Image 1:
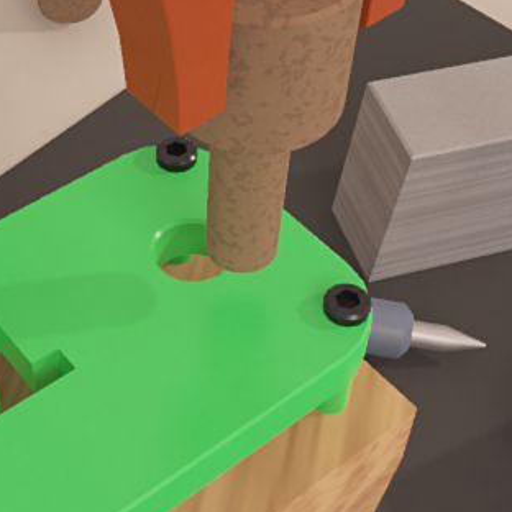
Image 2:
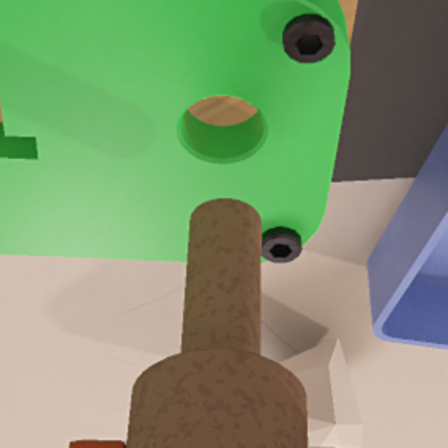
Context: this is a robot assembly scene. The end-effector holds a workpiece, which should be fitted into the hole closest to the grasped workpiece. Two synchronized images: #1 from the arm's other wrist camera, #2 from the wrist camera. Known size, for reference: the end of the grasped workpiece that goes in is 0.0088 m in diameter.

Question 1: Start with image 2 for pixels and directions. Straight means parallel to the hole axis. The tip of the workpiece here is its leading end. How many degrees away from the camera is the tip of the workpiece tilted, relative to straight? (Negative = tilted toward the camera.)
-2°

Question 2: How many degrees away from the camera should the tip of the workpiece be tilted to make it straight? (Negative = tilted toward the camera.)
2°

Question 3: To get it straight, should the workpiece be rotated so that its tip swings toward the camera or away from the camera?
Away from the camera

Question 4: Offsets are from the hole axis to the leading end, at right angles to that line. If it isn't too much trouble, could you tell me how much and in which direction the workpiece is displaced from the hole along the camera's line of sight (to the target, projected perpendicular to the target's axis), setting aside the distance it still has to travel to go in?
8.3 mm away from the camera

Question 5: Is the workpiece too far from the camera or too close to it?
Too far from the camera, by 8.3 mm.
